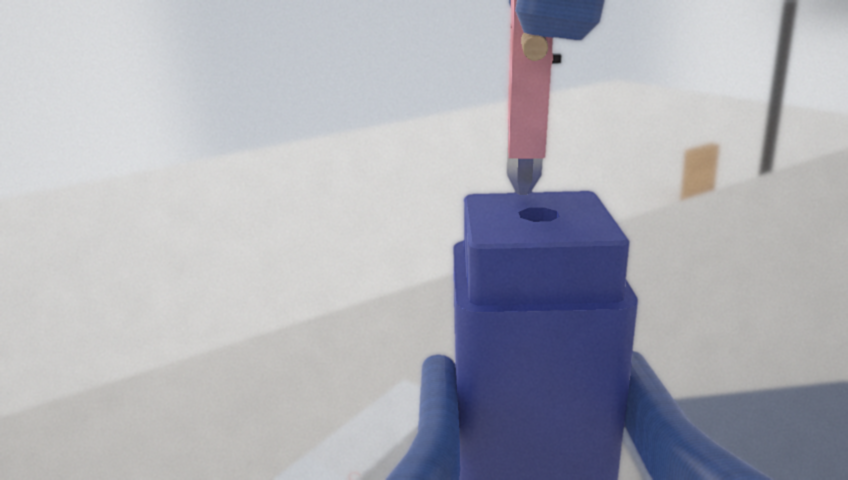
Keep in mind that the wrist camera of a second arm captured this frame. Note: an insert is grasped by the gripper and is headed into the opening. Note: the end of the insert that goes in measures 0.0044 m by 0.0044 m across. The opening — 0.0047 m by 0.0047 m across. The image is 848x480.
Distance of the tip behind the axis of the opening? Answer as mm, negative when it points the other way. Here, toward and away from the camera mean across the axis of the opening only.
6

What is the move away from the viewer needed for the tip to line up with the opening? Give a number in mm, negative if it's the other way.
-6

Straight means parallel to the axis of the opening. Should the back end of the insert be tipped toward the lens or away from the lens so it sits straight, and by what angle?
Away from the lens, 5.4°

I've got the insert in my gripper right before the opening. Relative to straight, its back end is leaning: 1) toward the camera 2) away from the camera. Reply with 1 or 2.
1

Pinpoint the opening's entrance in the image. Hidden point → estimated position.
(538, 214)

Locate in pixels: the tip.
(523, 191)

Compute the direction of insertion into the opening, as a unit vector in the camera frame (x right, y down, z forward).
[0.04, 0.92, 0.40]

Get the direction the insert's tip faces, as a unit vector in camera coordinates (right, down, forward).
[0.03, 0.88, 0.48]

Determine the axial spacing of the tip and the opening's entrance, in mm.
1 mm

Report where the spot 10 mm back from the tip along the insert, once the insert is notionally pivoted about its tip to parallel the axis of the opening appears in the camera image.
(525, 113)

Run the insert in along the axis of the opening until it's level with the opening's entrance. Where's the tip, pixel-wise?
(522, 197)
